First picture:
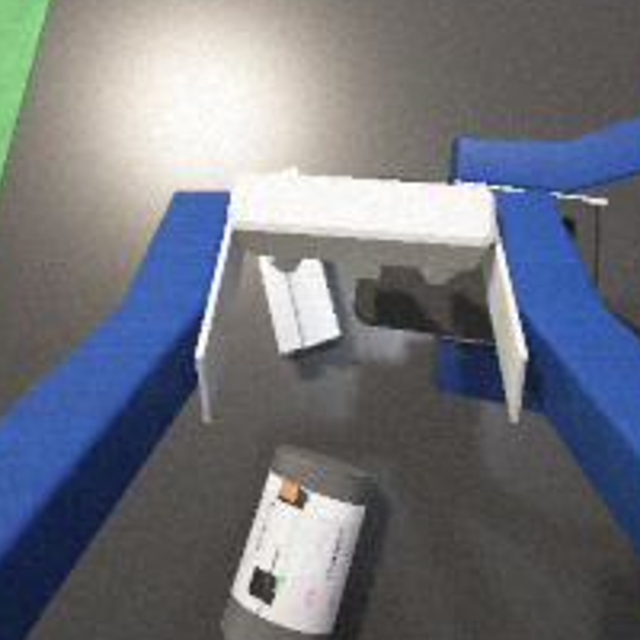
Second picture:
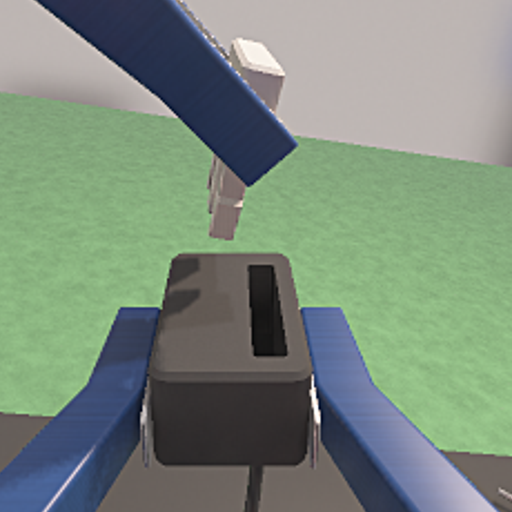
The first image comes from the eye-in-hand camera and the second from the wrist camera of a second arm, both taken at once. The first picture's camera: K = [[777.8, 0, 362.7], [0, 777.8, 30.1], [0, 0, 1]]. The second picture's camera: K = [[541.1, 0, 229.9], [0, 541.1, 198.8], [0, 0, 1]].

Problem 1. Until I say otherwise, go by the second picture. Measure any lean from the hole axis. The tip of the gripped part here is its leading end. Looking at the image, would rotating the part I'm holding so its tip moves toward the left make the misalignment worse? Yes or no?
Yes

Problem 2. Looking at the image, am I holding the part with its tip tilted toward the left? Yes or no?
Yes

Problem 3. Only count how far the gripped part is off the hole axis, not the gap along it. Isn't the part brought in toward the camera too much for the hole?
No

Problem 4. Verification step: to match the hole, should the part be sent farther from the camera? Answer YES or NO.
NO

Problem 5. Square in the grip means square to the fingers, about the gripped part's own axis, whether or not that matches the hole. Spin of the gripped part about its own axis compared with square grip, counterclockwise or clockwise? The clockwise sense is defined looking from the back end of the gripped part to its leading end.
Clockwise

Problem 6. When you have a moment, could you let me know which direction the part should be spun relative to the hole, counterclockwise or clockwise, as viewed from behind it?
Clockwise

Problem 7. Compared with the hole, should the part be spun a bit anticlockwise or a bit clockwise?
clockwise

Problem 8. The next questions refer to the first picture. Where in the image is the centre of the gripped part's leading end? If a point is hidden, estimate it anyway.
x=361, y=263

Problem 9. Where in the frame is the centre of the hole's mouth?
x=487, y=224

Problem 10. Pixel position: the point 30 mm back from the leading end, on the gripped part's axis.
x=362, y=222

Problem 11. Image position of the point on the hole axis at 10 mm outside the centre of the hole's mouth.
x=492, y=223

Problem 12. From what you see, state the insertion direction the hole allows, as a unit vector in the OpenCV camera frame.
[0.04, 0.27, 0.96]

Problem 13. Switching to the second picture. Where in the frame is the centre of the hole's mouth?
x=265, y=304

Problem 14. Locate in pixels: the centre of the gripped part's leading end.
x=218, y=209

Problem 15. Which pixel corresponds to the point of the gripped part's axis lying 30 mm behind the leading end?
x=246, y=91

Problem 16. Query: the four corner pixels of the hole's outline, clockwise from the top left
x=247, y=264, x=274, y=264, x=288, y=357, x=252, y=357

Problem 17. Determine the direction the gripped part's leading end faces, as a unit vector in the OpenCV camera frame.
[-0.22, 0.90, 0.38]

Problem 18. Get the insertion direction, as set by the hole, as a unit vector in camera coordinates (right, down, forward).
[0.00, 0.93, 0.37]

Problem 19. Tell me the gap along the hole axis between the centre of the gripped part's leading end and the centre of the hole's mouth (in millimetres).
11.9 mm

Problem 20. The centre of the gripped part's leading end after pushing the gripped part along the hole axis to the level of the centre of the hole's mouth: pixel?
x=218, y=252

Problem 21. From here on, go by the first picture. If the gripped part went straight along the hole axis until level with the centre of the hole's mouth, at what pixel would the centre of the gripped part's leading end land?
x=364, y=262

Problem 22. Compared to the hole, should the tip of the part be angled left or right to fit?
Right.

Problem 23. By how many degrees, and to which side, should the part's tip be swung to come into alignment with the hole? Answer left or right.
2.6 degrees, right
